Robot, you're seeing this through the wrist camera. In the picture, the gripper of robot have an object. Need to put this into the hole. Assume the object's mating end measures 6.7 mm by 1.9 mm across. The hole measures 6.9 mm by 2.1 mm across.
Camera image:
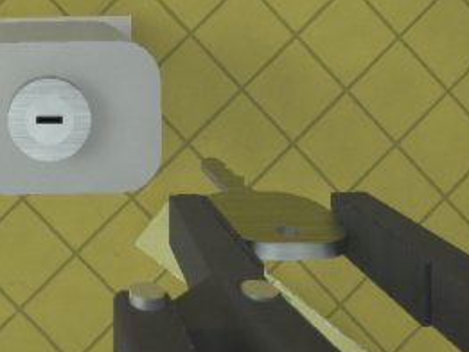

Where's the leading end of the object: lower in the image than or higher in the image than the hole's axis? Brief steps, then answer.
Tip at [210, 161], hole at [49, 120]
Gap along the axis ≈ 10.9 mm
Pushed straight in, it lands at [196, 147]
Its miss has a component of 27.5 px toward the bottom of the picture
Scale that way ≈ 3.84 px/mm
Offset = 27.5 / 3.84 = 7.2 mm
Answer: Lower
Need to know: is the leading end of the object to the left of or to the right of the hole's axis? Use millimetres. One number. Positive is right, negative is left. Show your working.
Tip at [210, 161], hole at [49, 120]
Gap along the axis ≈ 10.9 mm
Pushed straight in, it lands at [196, 147]
Its miss has a component of 147.2 px right
Scale that way ≈ 3.84 px/mm
Offset = 147.2 / 3.84 = 38.3 mm
Answer: 38.3
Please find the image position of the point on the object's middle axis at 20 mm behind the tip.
[241, 192]
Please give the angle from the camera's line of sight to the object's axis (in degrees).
25
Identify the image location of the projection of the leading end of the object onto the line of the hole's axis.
[53, 132]
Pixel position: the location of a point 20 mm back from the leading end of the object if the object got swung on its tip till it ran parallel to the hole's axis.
[241, 192]
